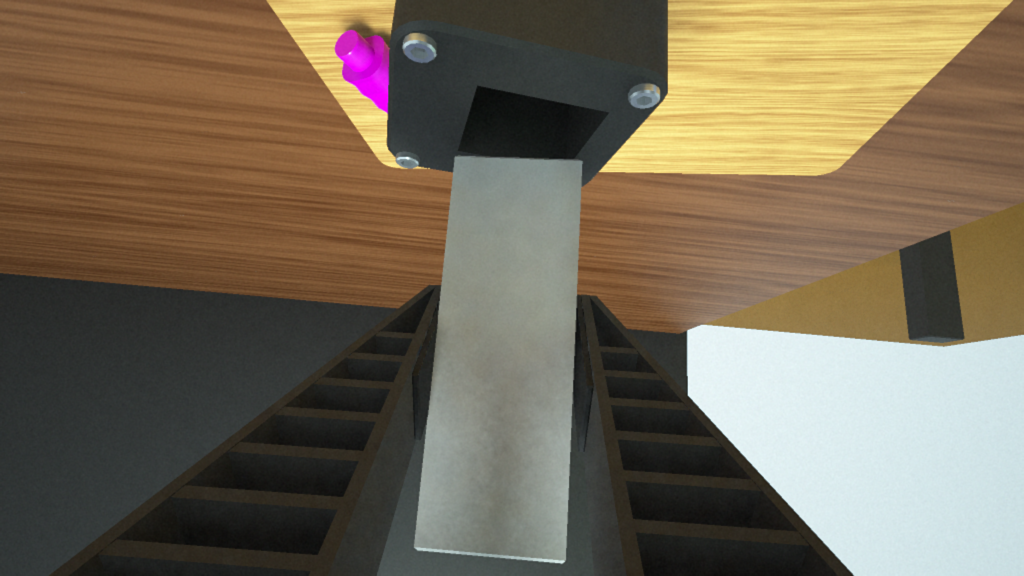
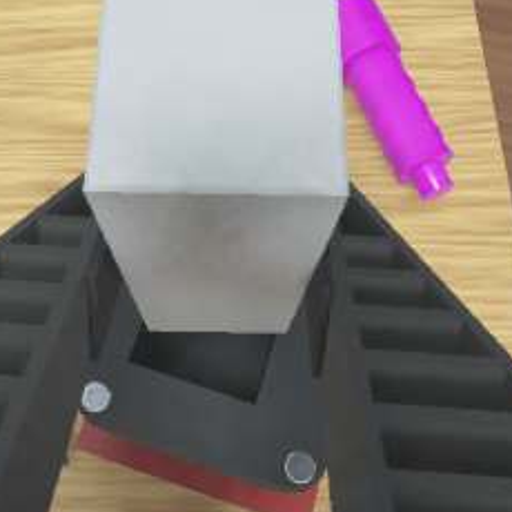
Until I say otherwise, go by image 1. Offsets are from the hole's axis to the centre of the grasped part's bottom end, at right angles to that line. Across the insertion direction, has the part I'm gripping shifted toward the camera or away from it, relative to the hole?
It has shifted away from the camera.

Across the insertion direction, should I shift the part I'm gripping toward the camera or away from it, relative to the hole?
I should shift it toward the camera.

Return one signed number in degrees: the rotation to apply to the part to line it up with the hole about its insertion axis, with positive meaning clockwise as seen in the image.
17

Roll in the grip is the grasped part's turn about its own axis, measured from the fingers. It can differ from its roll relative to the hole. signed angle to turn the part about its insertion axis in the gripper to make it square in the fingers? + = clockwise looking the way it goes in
+3°

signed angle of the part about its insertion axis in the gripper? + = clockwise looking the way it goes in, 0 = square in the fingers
-3°
